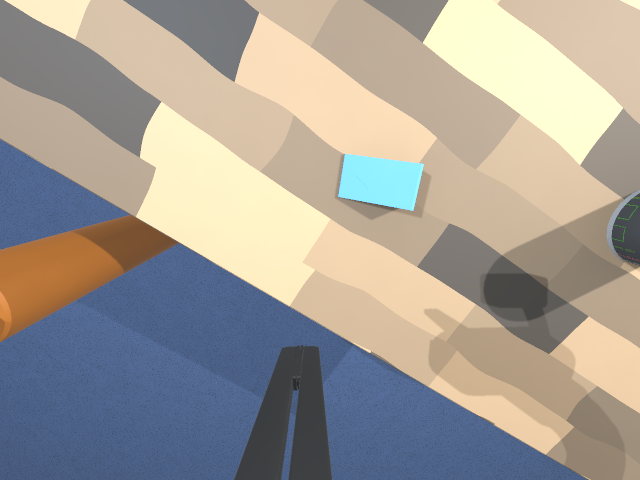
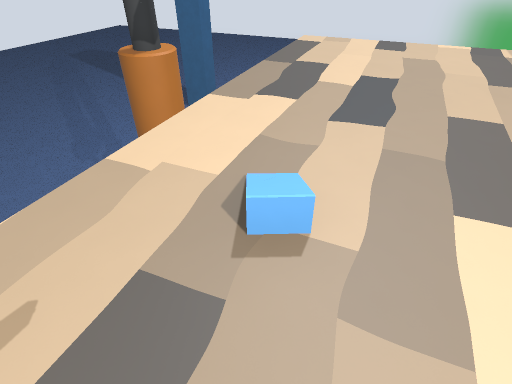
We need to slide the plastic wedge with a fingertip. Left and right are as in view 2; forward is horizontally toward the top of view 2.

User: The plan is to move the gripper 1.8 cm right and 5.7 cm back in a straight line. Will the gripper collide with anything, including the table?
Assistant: No
